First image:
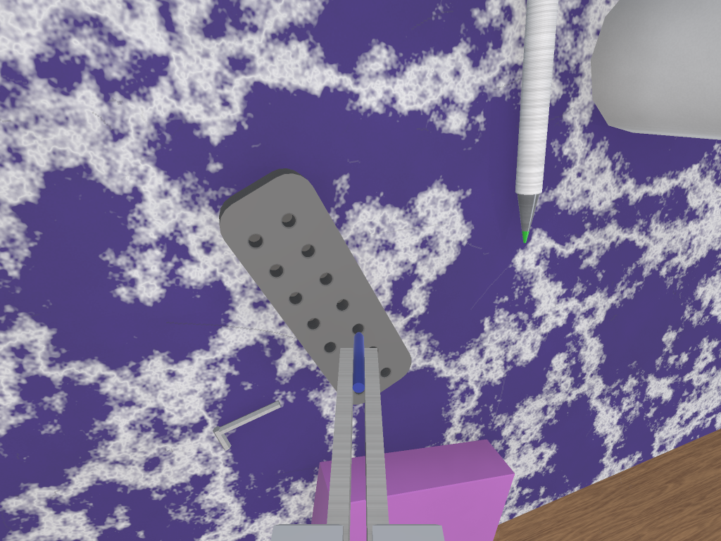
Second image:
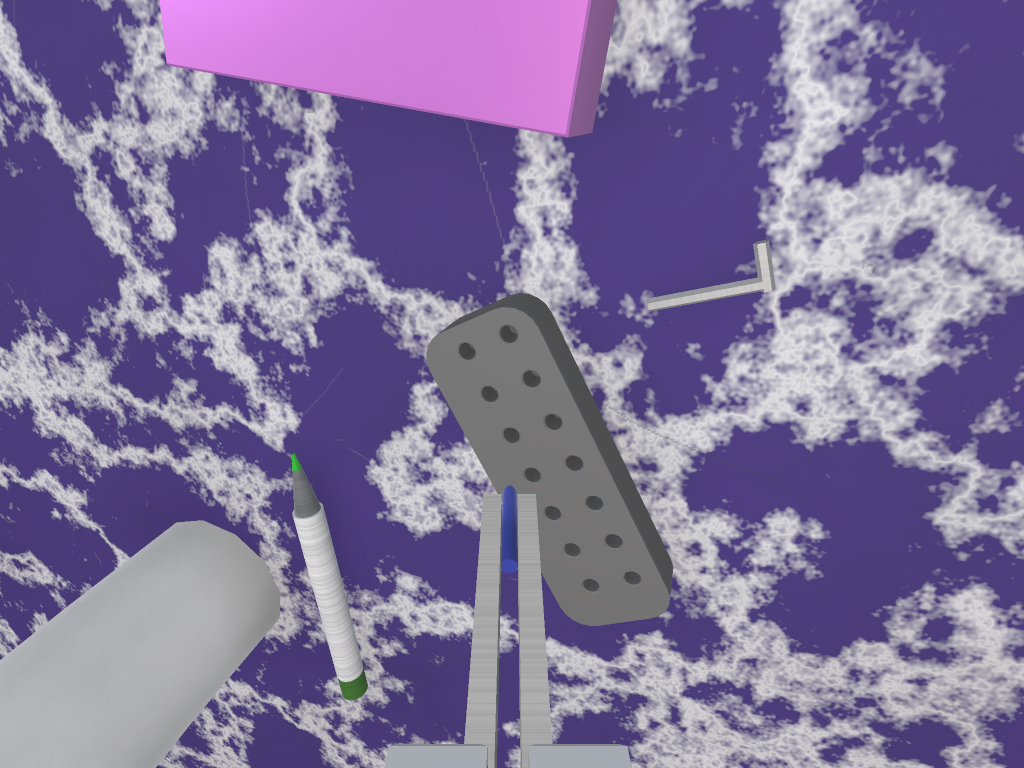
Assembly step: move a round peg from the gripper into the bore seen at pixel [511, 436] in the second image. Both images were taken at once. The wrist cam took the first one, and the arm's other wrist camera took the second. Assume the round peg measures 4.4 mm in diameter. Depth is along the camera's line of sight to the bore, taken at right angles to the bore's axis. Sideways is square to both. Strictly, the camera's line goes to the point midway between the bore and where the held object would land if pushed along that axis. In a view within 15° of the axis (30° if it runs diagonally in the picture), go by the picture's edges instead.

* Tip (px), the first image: [358, 334]
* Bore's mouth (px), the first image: [358, 329]
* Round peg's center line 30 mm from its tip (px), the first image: [358, 378]
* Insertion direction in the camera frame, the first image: [-0.31, -0.34, 0.89]
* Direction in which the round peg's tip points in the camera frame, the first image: [0.00, -0.39, 0.92]
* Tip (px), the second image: [509, 488]
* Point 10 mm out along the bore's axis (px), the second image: [501, 451]
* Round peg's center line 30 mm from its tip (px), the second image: [509, 553]
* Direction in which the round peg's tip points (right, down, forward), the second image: [0.00, -0.39, 0.92]
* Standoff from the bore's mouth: 18 mm
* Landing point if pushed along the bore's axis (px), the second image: [526, 459]
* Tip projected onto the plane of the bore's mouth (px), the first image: [347, 316]
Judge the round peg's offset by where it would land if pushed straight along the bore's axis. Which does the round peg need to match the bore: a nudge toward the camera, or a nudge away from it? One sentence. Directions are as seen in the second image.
It needs a nudge toward the camera.
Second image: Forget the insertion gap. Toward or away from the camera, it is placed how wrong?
Too far away from the camera
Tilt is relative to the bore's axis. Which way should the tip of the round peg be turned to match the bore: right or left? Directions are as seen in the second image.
Right
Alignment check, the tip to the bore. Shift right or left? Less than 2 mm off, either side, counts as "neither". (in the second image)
Left
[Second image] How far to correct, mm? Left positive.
8 mm
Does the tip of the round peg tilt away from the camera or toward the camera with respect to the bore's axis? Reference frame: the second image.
Away
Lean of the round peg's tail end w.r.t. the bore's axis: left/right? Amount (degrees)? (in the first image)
Left, 17°
